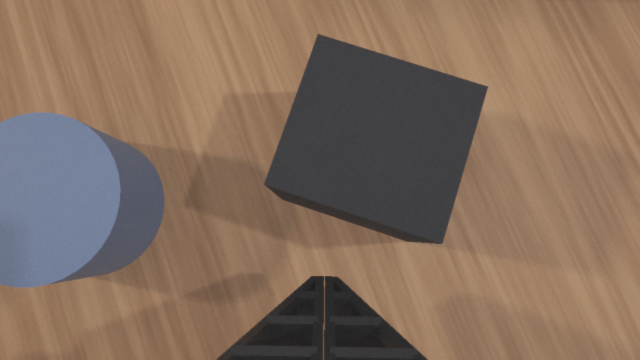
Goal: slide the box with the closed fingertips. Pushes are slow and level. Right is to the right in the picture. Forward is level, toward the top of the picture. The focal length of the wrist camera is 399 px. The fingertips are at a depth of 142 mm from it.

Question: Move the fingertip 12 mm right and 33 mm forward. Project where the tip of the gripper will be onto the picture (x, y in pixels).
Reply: [357, 196]

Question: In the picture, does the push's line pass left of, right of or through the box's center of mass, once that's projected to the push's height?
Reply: Through it

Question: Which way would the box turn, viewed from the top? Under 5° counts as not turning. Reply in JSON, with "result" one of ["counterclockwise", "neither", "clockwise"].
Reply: {"result": "neither"}

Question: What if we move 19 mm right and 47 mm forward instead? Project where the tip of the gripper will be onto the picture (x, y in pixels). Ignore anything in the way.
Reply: [374, 157]
